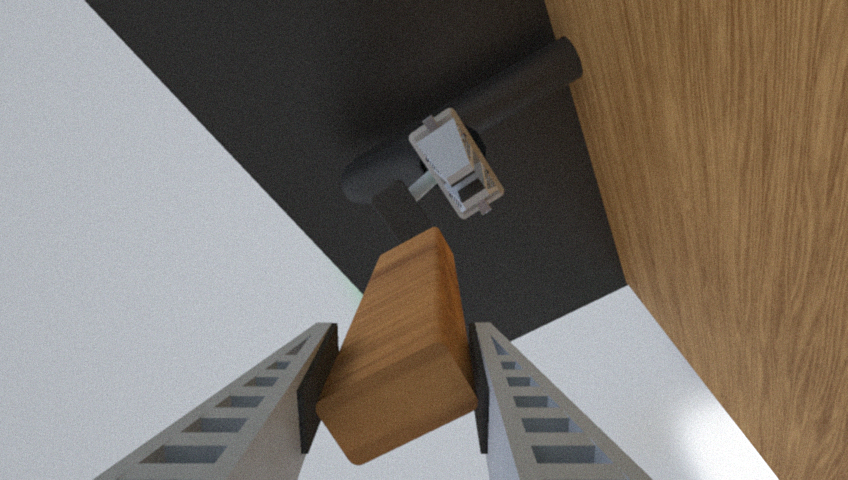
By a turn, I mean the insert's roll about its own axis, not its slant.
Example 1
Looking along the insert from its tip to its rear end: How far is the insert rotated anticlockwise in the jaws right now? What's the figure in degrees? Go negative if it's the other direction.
-29

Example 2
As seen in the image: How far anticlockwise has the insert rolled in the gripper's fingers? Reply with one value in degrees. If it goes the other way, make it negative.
29

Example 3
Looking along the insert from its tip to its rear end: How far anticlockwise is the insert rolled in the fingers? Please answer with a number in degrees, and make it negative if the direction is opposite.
-29
